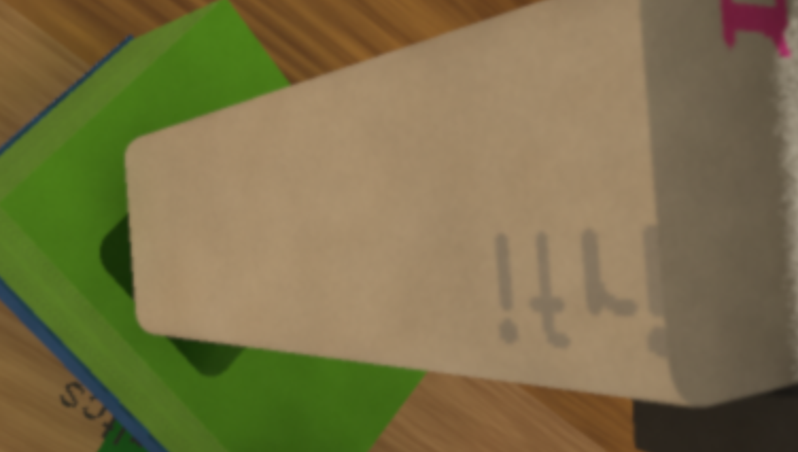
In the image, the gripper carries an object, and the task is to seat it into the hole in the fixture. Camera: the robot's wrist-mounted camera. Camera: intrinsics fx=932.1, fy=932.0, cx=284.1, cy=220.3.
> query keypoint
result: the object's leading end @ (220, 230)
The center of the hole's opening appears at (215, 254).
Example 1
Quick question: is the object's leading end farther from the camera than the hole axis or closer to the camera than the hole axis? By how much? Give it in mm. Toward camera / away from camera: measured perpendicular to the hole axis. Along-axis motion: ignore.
4.5 mm closer
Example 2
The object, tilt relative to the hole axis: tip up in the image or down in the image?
Down
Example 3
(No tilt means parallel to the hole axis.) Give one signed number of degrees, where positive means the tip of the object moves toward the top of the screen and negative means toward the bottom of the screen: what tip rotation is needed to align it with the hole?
2
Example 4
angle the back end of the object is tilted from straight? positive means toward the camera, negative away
+2°
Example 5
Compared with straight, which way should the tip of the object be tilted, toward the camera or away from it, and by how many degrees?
Toward the camera, 2°
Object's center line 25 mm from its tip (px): (285, 224)
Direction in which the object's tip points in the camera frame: [-0.51, 0.05, 0.86]
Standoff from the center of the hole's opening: 10.3 mm
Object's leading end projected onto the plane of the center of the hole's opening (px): (196, 230)
